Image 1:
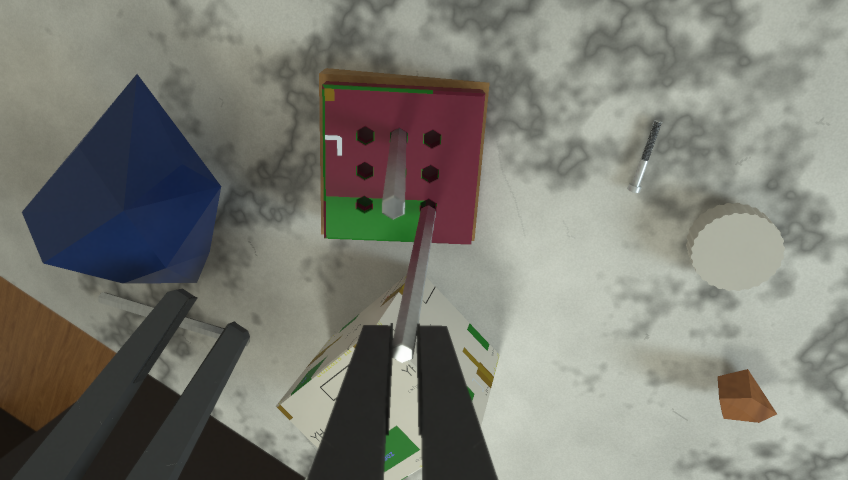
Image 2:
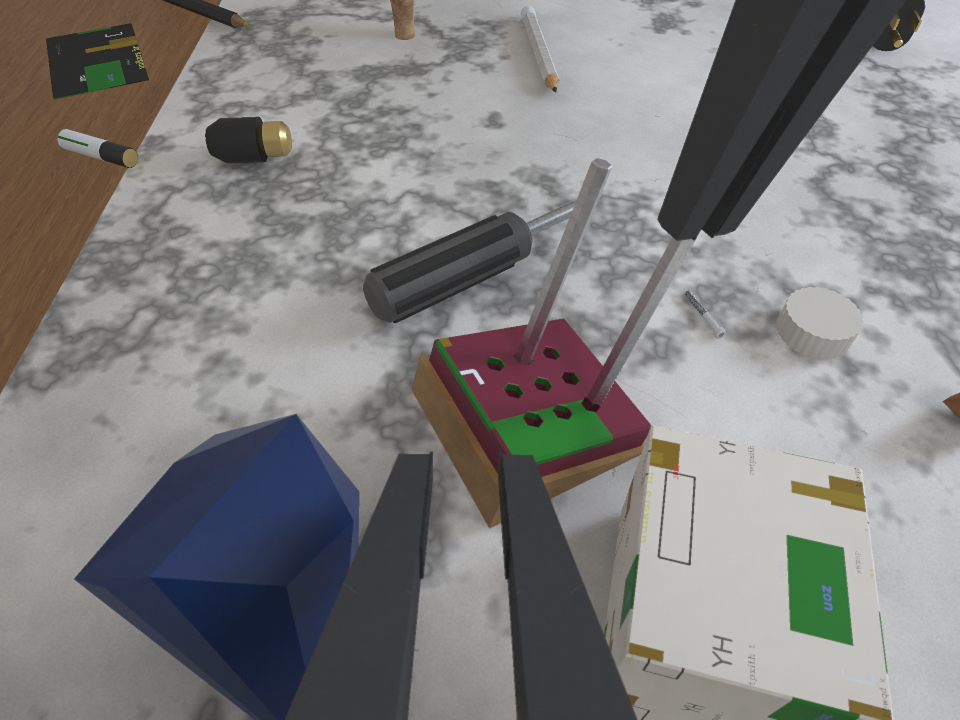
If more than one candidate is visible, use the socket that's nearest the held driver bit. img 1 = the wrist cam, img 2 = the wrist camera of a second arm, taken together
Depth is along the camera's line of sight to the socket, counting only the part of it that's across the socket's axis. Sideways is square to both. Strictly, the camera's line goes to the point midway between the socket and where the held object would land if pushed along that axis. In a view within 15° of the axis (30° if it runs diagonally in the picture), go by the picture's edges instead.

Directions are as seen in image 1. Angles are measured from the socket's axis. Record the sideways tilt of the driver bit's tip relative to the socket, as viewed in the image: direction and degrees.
Right, 6°

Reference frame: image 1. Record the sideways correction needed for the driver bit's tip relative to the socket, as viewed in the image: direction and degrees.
Left, 6°

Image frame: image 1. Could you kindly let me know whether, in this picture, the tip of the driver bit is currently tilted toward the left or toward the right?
The tip is tilted toward the right.

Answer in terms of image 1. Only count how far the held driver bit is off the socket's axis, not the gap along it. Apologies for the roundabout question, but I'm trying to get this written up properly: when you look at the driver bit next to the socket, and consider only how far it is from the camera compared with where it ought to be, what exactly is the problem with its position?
It's too far from the camera

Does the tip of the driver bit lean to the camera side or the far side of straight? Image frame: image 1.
It leans to the camera side, by 4°.

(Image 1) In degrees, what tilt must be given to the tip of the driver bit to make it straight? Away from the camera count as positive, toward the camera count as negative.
+4°
